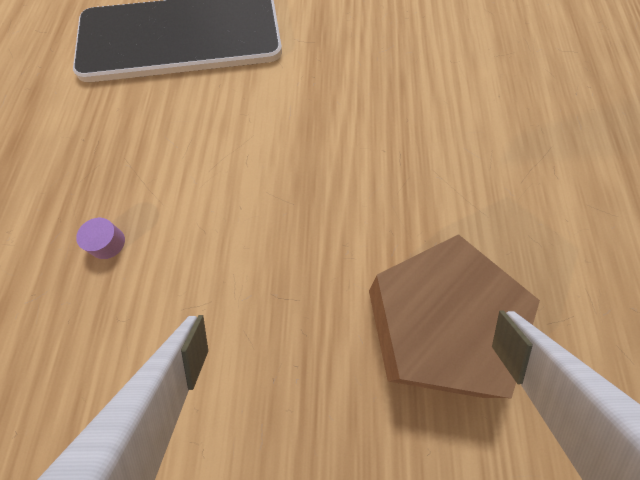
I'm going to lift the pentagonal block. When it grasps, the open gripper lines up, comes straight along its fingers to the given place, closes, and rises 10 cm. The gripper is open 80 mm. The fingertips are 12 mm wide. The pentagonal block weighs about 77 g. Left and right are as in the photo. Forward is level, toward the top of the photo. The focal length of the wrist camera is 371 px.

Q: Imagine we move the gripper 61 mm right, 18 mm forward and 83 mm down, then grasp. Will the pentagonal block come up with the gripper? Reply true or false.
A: true

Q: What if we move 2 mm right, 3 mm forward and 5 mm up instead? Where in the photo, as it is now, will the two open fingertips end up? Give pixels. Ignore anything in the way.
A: (208, 318) and (506, 314)

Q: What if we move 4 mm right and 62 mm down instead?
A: (254, 355) and (440, 352)

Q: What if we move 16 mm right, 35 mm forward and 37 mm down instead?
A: (282, 258) and (478, 256)

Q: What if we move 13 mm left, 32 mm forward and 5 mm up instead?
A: (171, 220) and (440, 217)

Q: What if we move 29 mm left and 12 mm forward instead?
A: (109, 291) and (387, 287)

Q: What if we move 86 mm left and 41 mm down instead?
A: (6, 349) and (220, 346)

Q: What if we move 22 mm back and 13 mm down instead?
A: (209, 419) and (489, 414)

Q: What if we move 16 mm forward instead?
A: (212, 277) and (485, 273)
